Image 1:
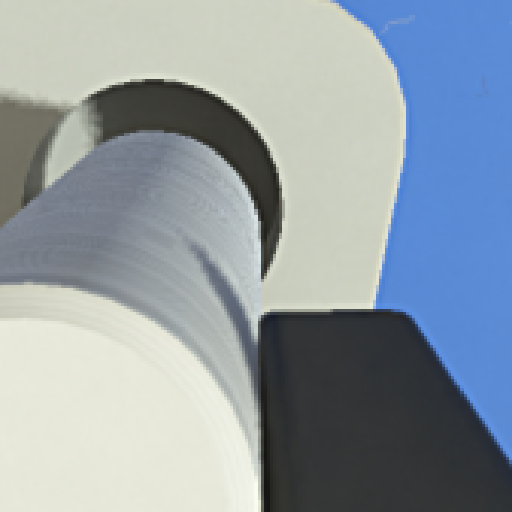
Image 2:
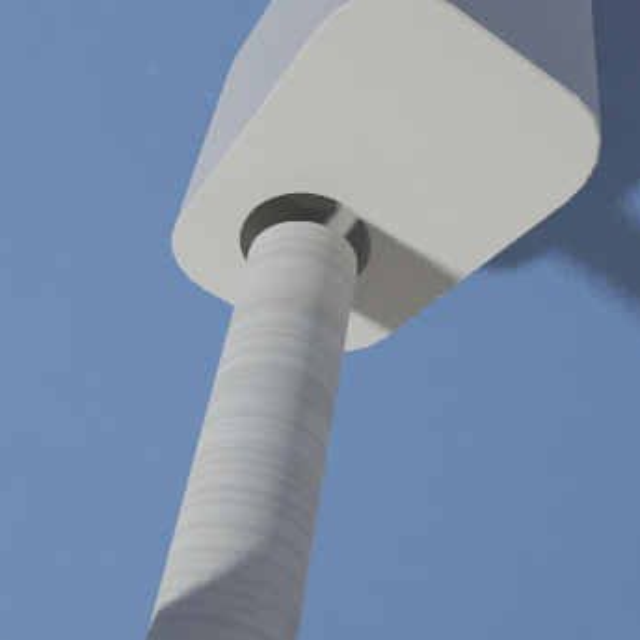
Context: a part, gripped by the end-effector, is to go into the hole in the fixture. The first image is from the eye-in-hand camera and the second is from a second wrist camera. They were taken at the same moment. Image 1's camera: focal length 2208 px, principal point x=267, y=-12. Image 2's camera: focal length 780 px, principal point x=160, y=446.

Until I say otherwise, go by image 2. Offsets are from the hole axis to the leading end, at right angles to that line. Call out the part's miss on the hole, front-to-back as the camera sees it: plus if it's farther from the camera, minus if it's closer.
-1.8 mm
